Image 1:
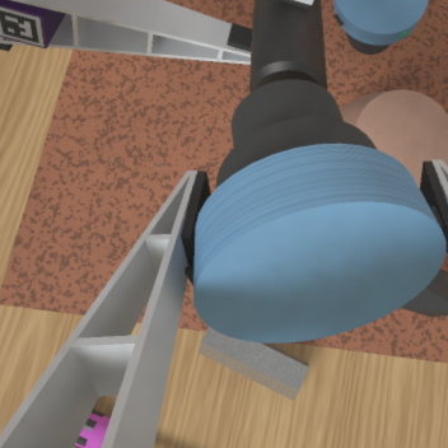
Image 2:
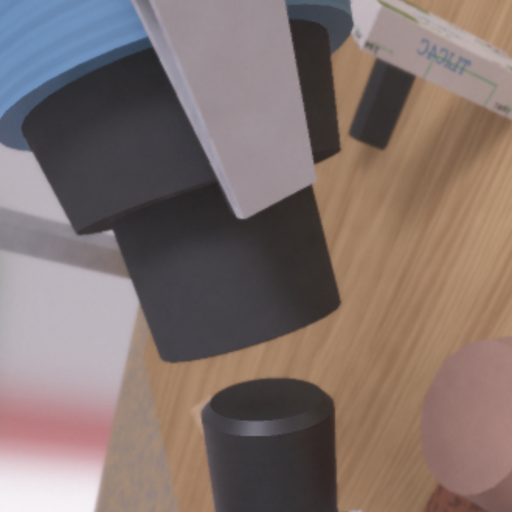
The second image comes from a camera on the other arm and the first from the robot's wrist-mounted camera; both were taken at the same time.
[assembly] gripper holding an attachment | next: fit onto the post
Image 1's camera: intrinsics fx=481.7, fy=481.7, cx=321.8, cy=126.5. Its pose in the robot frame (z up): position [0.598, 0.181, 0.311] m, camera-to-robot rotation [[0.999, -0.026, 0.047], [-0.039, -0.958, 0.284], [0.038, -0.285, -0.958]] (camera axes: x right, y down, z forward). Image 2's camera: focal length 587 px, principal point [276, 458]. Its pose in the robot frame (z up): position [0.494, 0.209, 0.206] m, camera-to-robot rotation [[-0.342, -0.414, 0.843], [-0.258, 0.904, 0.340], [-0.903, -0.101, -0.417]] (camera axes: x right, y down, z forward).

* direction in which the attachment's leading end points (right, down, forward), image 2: [0.28, 0.89, 0.36]
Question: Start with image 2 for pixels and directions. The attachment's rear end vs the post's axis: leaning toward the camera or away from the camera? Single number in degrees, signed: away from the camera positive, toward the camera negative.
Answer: 6
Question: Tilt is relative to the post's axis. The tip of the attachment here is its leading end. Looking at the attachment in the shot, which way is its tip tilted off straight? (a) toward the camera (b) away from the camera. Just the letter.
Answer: a
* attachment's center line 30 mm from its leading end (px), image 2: [194, 149]
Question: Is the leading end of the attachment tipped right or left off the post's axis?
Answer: right
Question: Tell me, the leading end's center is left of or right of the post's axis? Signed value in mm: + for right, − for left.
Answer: -1.9
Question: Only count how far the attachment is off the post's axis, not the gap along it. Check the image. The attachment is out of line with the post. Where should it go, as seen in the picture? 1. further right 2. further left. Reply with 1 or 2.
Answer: 1
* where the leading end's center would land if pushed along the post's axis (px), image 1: [285, 88]
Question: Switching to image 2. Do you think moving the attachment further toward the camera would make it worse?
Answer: Yes
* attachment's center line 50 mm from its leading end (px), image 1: [320, 264]
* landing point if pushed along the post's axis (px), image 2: [257, 401]
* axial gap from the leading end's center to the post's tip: 13.7 mm
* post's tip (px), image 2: [266, 397]
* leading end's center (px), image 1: [286, 122]
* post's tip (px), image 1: [288, 93]
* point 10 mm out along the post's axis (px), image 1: [288, 117]
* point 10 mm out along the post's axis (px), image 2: [262, 347]
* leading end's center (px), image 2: [250, 329]
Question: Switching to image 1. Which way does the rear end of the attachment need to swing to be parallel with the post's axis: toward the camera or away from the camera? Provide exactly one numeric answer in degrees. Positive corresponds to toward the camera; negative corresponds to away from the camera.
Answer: -10
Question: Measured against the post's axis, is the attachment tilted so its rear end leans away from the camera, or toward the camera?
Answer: toward
